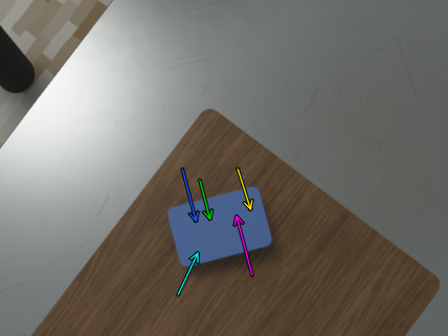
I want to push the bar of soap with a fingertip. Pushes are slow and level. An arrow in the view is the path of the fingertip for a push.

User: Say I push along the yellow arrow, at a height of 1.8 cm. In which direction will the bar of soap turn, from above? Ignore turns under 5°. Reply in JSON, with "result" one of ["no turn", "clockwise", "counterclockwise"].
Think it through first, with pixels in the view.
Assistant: The push goes from (237, 168) to (250, 209).
In the view, it goes mostly down.
The center of mass is at (218, 226).
The push's line passes right of the center of mass.
Pushing down, right of the center of mass, turns it clockwise.
Answer: {"result": "clockwise"}
